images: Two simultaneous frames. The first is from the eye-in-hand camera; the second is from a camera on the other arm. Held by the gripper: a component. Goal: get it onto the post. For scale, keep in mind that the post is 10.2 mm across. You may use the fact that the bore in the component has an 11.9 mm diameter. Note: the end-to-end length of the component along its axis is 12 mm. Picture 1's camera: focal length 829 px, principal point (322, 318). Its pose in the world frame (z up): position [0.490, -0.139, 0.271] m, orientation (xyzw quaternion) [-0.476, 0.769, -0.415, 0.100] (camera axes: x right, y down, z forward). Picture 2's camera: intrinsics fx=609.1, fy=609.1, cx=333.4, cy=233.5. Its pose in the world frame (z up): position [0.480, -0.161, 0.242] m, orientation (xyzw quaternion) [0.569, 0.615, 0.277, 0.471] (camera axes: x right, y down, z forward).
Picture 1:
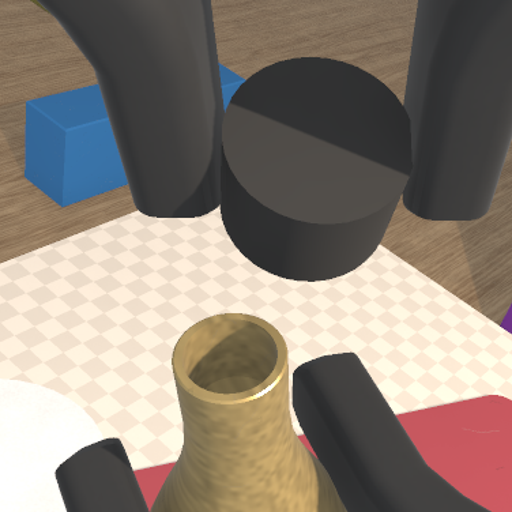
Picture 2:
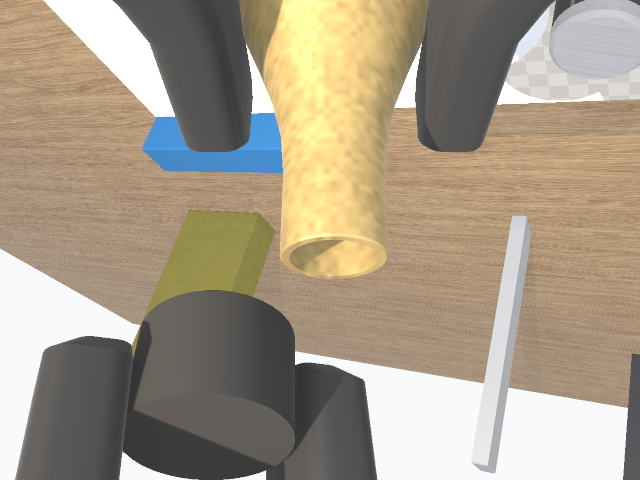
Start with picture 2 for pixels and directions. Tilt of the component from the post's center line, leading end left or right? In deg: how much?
0°

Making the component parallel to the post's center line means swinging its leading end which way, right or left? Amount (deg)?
0°

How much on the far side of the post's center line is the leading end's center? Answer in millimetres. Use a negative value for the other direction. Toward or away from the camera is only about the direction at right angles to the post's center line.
11.3

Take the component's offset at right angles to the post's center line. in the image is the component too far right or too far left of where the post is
too far left

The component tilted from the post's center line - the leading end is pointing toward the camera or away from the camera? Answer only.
Away

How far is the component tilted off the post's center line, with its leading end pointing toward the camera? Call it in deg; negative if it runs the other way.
-20
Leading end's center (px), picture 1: (304, 205)
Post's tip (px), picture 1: (230, 355)
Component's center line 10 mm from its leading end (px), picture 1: (317, 147)
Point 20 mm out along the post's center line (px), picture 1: (210, 177)
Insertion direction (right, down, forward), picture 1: [-0.02, 0.65, 0.76]
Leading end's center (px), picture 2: (218, 338)
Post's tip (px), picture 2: (334, 259)
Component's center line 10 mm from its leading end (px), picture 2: (209, 425)
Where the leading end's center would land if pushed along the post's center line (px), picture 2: (222, 296)
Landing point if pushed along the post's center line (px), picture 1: (304, 241)

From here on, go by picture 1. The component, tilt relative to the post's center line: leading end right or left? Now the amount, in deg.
5° left

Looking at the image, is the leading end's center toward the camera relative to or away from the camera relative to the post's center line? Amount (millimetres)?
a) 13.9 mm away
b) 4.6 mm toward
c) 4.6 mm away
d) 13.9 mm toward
a

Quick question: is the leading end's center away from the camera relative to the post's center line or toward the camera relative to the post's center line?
Away
